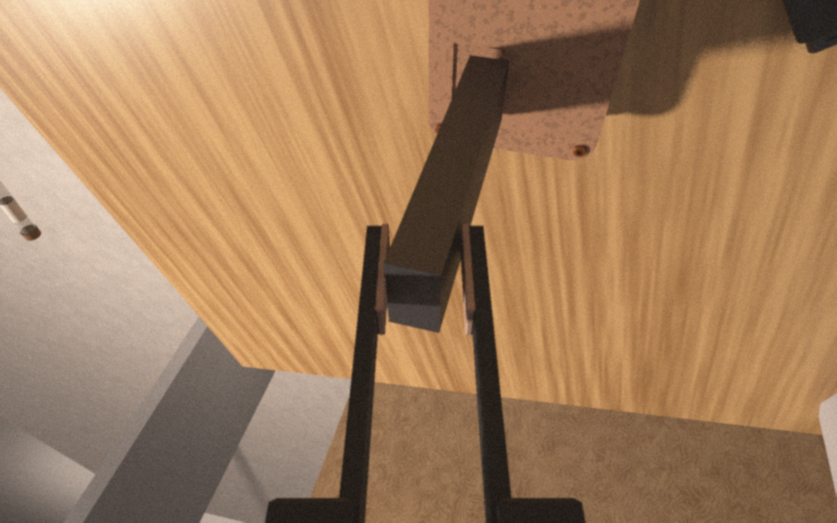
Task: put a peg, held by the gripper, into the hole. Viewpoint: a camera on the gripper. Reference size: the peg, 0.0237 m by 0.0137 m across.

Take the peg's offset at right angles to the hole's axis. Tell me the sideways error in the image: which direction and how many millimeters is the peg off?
Right, 3.8 mm
